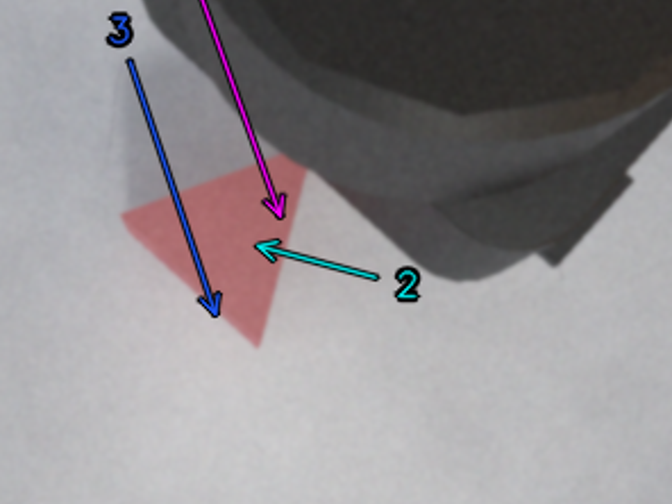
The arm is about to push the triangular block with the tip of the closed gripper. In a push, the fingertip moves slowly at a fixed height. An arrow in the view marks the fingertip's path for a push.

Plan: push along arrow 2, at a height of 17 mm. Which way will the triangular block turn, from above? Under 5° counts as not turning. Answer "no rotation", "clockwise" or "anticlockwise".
no rotation
